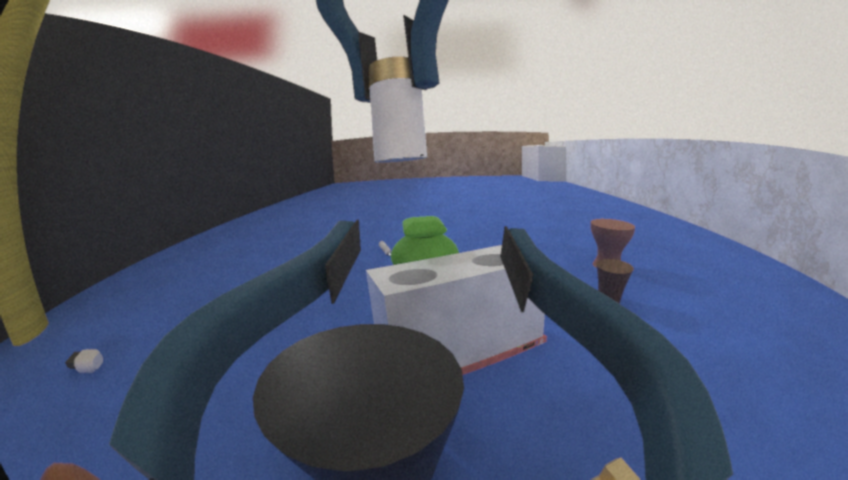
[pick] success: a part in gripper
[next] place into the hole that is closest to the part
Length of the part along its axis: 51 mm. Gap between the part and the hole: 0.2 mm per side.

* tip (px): x=400, y=160
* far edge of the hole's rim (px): x=412, y=269
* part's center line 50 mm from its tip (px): x=394, y=65
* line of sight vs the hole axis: 72°
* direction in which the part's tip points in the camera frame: [0.08, 0.98, 0.21]
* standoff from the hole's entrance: 60.9 mm
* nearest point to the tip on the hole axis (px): x=402, y=160
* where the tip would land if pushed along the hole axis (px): x=411, y=278
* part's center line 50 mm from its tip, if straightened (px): x=394, y=65
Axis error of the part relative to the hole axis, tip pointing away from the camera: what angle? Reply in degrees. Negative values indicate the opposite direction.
0
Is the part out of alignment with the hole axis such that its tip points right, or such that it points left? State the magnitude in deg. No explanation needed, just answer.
0°
